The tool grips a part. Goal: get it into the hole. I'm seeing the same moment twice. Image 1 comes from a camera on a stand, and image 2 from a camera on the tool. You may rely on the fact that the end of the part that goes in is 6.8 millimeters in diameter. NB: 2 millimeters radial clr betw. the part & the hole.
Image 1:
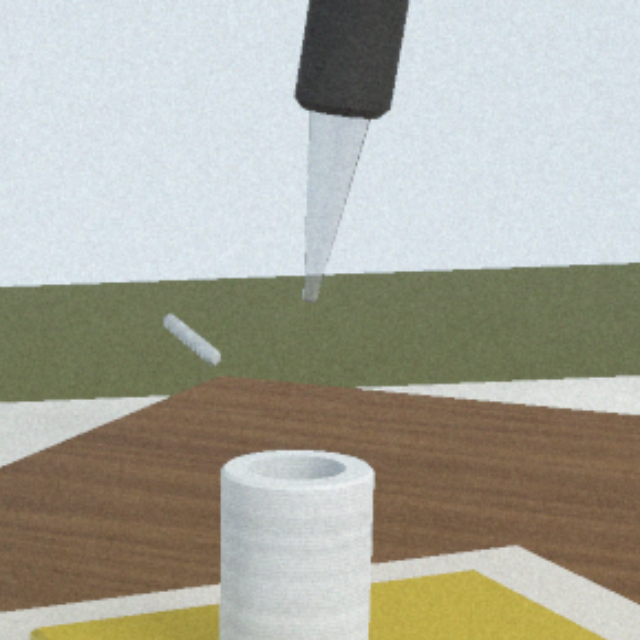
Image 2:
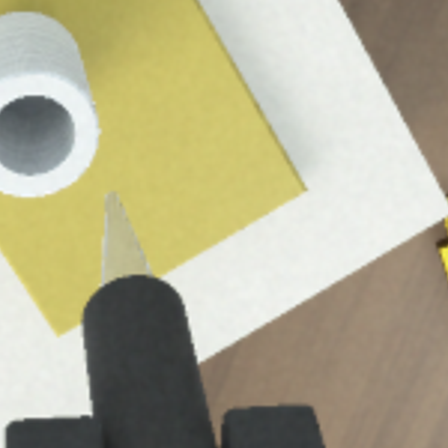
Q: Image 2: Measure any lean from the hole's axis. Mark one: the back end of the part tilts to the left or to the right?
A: left

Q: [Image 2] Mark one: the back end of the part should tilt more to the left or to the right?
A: right

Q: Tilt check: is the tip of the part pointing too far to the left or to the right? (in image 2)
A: right

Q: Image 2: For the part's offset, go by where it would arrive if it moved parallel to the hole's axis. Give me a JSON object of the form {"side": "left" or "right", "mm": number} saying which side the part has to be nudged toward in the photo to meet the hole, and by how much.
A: {"side": "left", "mm": 7.7}

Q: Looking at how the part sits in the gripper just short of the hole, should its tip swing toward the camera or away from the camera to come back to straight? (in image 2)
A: Its tip should swing 8° away from the camera.

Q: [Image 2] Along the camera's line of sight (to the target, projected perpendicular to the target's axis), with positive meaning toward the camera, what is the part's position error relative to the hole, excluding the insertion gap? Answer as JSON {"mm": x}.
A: {"mm": -2.1}

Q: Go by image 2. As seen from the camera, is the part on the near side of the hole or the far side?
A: far

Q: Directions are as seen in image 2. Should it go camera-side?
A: Yes.
